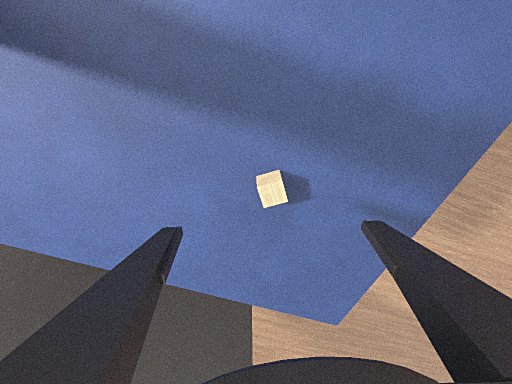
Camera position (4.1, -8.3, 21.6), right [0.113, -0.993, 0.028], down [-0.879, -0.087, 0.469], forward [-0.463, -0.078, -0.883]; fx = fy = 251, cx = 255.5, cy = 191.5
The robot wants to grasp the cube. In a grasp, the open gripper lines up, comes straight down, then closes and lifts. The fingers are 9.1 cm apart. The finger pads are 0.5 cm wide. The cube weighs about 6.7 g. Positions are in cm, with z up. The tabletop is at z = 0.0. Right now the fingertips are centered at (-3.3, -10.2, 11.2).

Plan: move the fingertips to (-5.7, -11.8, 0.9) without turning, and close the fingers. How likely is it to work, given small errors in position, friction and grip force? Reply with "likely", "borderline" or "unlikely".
likely

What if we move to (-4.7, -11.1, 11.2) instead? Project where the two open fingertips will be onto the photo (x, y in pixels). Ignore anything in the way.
(199, 252) and (368, 247)

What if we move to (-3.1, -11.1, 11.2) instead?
(200, 228) and (379, 222)

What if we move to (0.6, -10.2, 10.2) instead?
(185, 150) and (378, 145)

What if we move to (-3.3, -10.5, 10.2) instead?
(192, 219) and (359, 214)
